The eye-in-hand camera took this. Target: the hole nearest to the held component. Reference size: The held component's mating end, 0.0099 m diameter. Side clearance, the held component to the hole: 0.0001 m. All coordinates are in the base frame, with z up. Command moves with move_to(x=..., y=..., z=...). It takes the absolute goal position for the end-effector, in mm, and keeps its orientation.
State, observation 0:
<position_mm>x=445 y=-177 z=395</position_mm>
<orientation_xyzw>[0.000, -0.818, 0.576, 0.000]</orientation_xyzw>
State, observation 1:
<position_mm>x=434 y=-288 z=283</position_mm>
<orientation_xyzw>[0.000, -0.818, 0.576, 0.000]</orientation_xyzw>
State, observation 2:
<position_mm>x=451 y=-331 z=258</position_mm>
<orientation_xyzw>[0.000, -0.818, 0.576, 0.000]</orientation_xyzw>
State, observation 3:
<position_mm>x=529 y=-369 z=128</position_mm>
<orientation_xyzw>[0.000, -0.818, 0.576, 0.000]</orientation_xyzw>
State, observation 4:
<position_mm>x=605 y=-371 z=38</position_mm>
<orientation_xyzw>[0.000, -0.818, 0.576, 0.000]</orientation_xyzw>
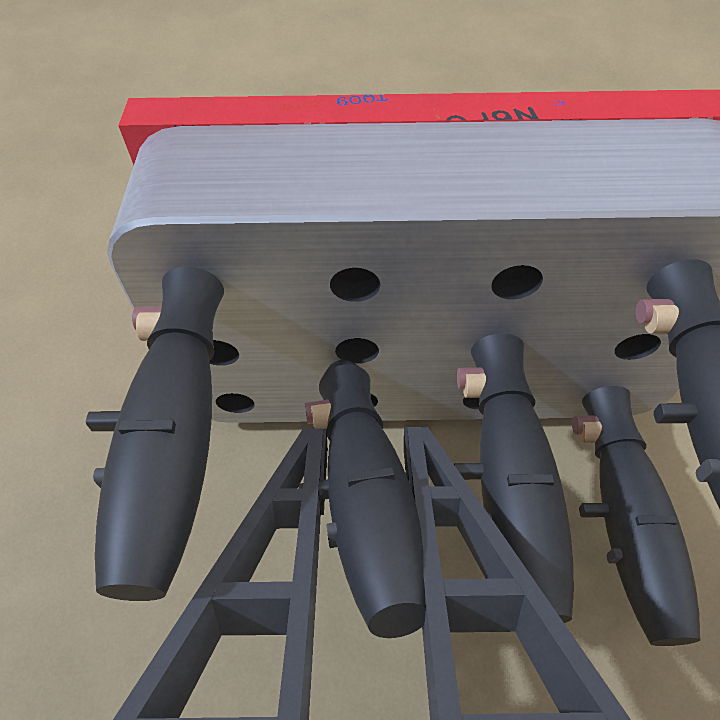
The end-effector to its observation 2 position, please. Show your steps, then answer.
Now at x=605 y=-371 z=38
Move by x=-154 y=40 z=220
x: 605 - 154 = 451
y: -371 + 40 = -331
z: 38 + 220 = 258
So: move_to(x=451, y=-331, z=258)
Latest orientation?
[0.000, -0.818, 0.576, 0.000]
